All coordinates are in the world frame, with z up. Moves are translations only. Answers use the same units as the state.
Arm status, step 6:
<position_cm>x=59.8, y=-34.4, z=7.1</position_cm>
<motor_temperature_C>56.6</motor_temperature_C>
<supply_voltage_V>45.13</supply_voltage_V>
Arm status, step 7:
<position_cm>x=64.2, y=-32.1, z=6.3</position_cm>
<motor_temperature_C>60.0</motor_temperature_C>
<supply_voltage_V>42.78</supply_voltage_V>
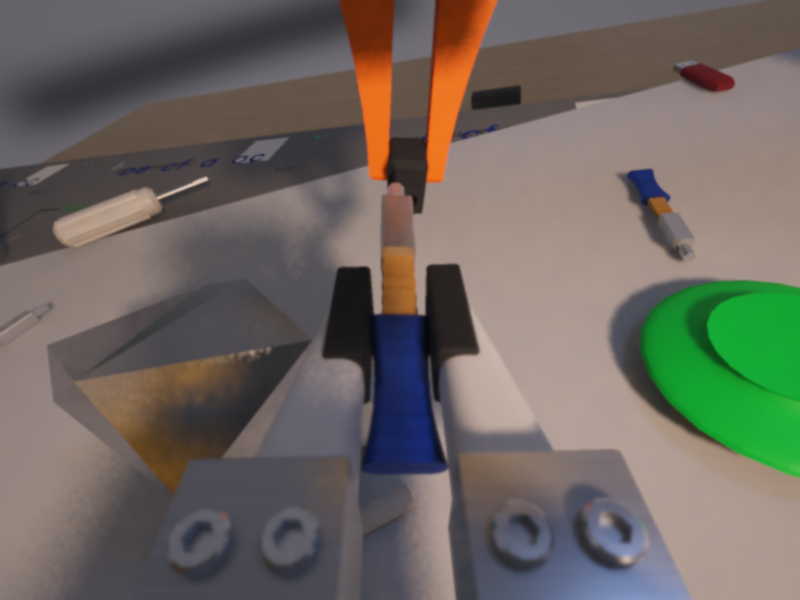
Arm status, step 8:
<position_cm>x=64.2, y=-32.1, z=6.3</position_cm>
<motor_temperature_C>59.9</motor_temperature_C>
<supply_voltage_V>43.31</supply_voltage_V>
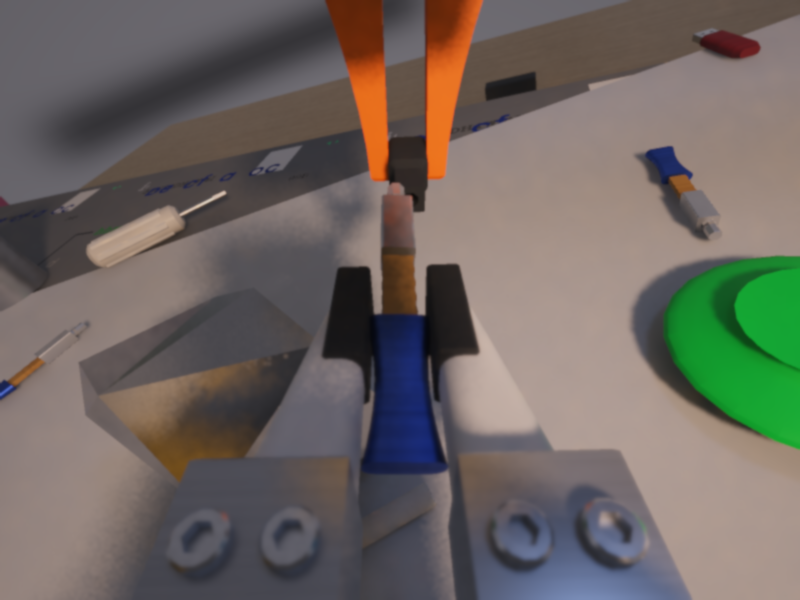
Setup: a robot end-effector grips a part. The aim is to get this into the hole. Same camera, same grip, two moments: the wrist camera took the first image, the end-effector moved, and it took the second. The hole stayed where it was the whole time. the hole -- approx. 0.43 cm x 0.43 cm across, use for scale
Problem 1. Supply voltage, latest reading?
43.31 V
